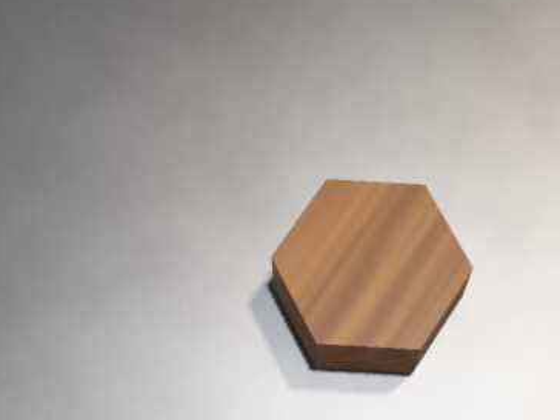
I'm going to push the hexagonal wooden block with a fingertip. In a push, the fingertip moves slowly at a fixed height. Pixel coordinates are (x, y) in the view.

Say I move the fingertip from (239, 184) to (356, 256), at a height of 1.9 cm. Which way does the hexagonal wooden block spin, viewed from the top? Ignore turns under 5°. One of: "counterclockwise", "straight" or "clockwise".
straight
